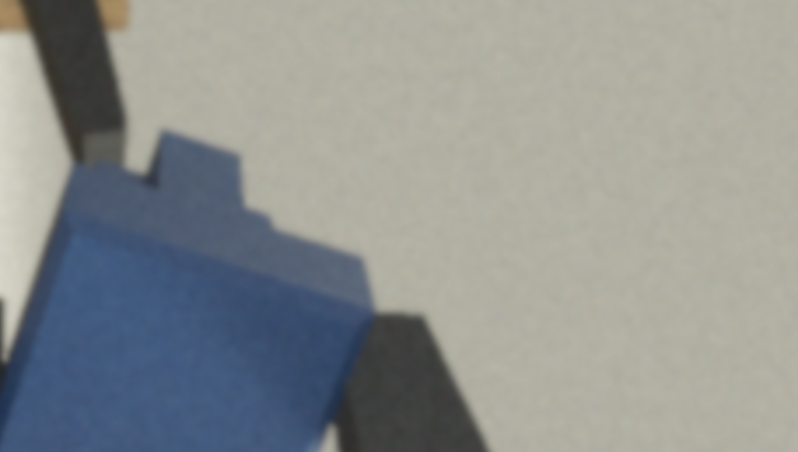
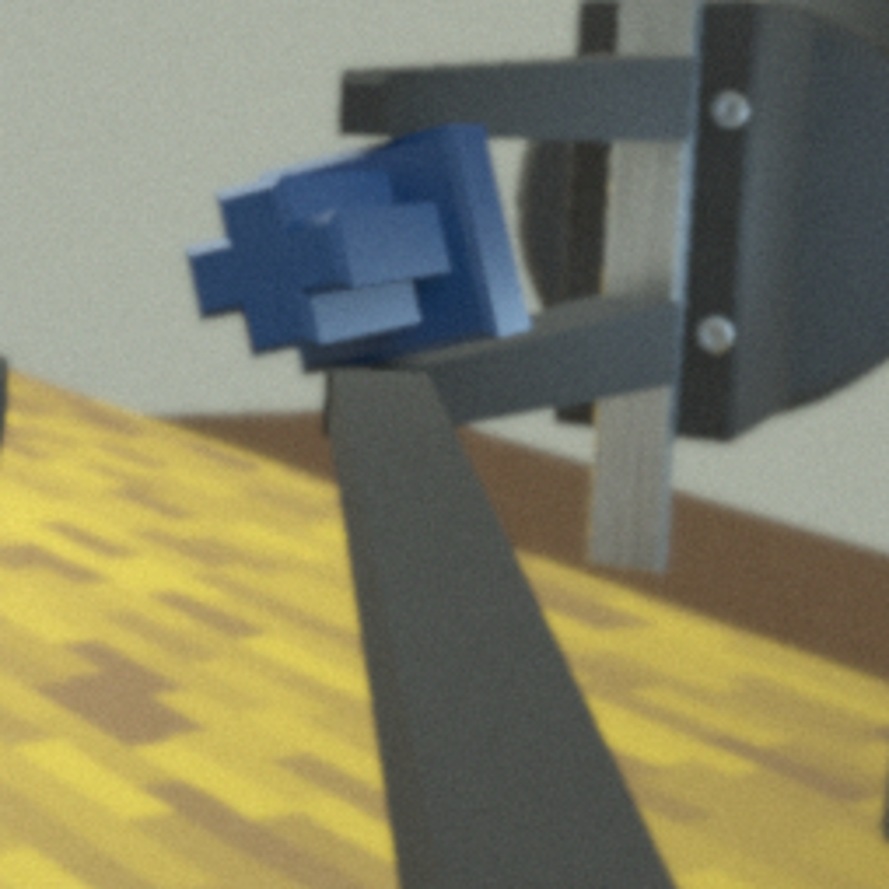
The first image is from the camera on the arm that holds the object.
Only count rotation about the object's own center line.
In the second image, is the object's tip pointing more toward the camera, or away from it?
Toward
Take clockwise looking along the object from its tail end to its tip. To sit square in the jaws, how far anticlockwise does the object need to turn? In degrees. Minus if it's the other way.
16.7
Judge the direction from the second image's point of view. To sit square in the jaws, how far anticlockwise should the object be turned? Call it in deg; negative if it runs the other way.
-16.7
